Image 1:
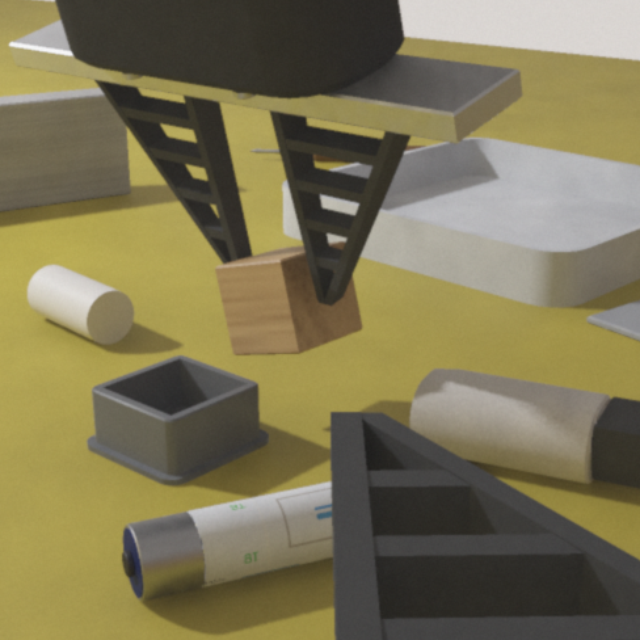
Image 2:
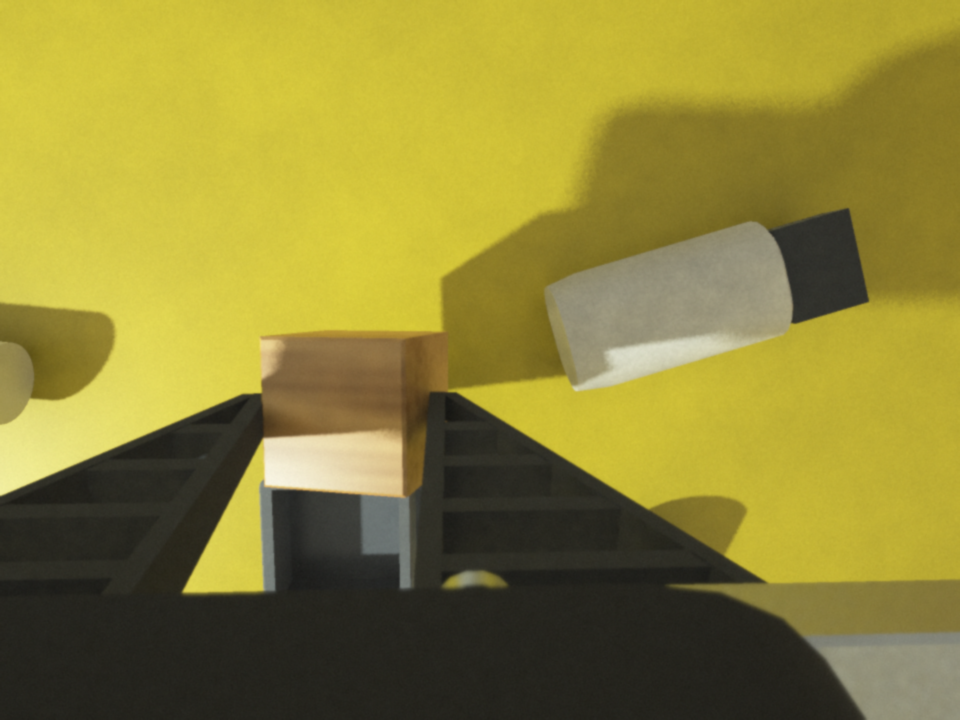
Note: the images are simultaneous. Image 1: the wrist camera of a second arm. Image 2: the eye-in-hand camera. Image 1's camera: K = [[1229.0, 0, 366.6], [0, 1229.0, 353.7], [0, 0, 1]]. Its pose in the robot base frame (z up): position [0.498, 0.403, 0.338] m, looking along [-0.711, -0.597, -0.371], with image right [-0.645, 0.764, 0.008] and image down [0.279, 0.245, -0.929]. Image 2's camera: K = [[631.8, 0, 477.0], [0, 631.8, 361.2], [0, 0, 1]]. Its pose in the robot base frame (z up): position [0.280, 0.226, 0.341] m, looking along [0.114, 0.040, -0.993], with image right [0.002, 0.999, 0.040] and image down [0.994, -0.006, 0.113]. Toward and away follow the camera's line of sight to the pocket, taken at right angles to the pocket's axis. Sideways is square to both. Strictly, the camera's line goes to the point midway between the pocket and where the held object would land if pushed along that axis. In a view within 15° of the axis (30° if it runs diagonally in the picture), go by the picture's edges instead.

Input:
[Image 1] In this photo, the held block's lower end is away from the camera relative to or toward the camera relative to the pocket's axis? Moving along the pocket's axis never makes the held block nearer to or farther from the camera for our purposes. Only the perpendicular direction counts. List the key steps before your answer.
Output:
Image 1: leading end at (298, 343), pocket at (175, 385)
Image 2: leading end at (387, 394), pocket at (336, 549)
Let g be the gap along the axis, d the offset away from image 1's camera, and s the offset to the right in image 1
s ≈ 28.9 mm
In image 1 it looks 8.5 mm out along the axis: 0.92 g + 0.39 d - 0.02 s = 8.5
In image 2 it looks -2.8 mm across the axis (right is positive): -0.94 d + 0.33 s = -2.8
Solving: g = 4.3 mm, d = 13.1 mm
Answer: away
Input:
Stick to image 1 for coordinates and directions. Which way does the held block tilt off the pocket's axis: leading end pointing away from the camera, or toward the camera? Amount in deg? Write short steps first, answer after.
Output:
If it were straight, the held block would be seen about 69° from end-on
It's seen about 81° from end-on
Its tail end leans 81 - 69 = 12° away from the camera, so its leading end points toward the camera
Answer: 12° toward
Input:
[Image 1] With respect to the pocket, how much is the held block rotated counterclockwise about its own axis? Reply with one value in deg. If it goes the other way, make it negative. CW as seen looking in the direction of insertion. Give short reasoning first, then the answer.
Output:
Across its leading end, its midline runs from (267, 354) to (328, 331)
Matched to the pocket, that would run from (267, 354) to (328, 331)
So it's rolled about 0°
Answer: 0
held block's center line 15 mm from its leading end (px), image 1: (286, 281)
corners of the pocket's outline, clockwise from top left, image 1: (102, 387), (179, 358), (248, 383), (170, 415)
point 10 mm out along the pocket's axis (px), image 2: (326, 573)
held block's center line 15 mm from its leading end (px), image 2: (351, 408)
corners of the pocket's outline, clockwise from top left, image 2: (271, 489), (398, 488), (400, 607), (276, 610)
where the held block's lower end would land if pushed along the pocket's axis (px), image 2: (390, 390)
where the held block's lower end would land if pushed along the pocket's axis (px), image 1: (298, 359)
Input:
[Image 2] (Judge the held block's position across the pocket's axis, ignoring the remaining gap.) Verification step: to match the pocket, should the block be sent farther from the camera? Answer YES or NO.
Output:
YES
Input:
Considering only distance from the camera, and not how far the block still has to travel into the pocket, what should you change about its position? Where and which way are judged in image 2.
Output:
Move it farther from the camera
